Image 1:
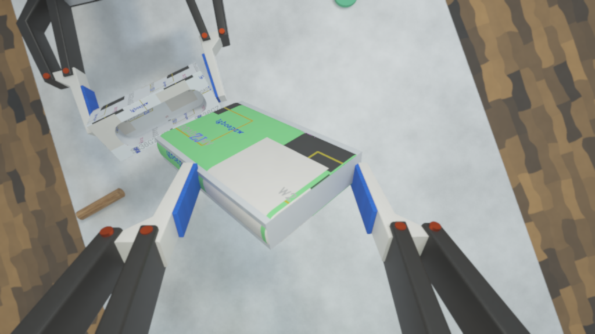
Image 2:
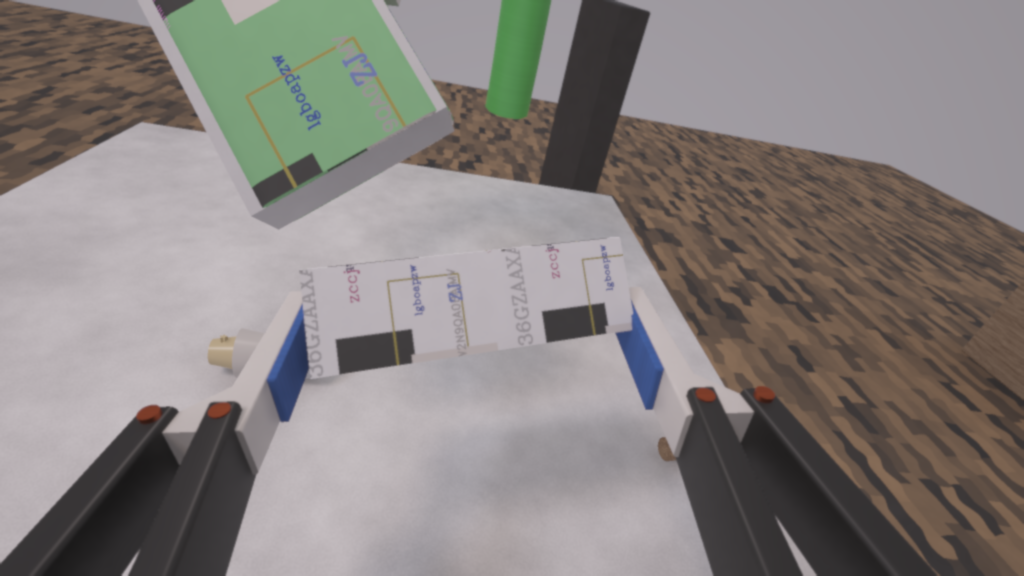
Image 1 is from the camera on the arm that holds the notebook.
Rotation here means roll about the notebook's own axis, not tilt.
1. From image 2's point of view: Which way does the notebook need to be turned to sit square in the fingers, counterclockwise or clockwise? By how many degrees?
Counterclockwise, 8°
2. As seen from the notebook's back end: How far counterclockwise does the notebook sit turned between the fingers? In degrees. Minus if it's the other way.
8
